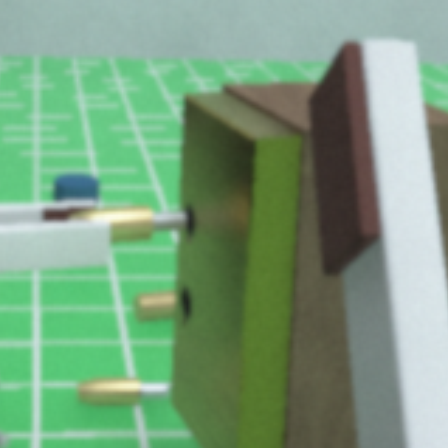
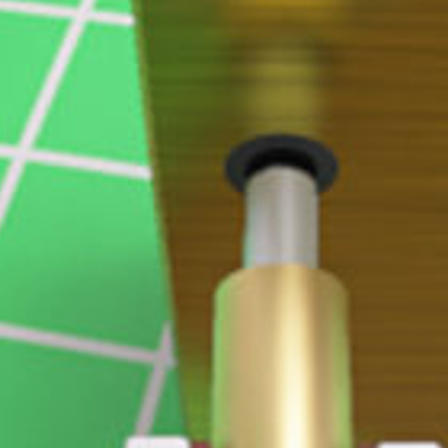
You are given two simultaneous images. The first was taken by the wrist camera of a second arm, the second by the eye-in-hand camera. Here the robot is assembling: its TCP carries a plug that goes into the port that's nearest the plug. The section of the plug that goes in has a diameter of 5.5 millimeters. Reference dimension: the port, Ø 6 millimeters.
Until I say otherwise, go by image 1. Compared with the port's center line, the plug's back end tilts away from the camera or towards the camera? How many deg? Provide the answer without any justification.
0°
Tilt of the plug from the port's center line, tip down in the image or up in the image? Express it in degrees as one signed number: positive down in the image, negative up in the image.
0
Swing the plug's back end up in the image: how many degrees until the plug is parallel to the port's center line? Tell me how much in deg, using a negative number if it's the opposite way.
0
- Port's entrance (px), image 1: (189, 220)
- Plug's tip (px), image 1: (185, 220)
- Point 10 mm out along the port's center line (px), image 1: (156, 222)
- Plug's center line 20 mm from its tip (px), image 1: (116, 224)
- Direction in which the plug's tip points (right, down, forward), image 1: [0.96, -0.01, 0.29]
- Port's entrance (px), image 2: (281, 169)
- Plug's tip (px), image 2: (281, 182)
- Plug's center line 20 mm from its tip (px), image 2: (281, 406)
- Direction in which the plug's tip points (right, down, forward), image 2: [-0.04, -0.91, 0.42]
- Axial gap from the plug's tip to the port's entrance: 0.001 m
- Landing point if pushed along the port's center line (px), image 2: (281, 169)
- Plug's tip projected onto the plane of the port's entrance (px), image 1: (189, 220)
